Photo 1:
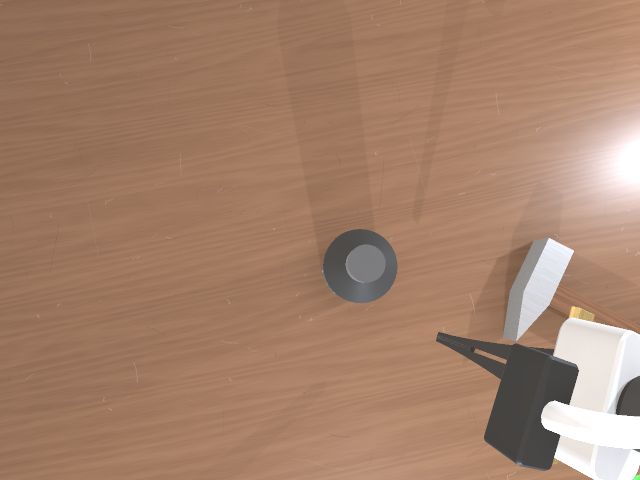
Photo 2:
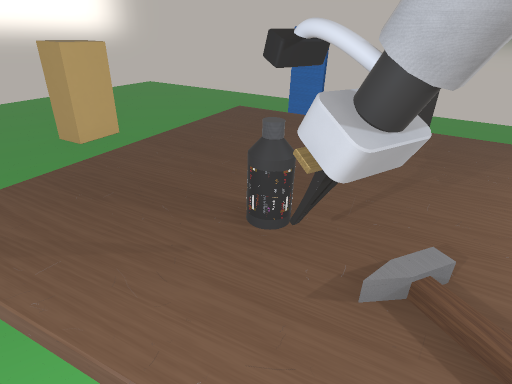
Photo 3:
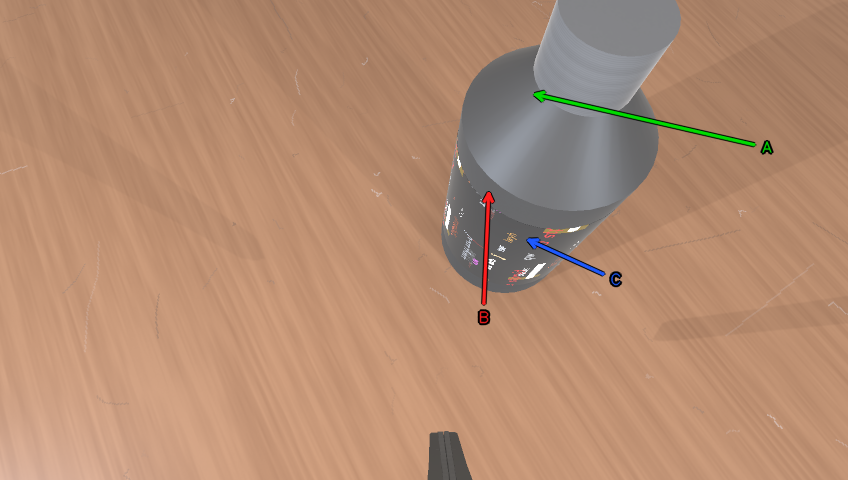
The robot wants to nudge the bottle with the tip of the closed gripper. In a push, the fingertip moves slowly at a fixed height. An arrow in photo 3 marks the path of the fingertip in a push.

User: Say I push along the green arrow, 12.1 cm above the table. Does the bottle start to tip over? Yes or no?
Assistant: Yes

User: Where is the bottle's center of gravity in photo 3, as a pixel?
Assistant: (527, 182)
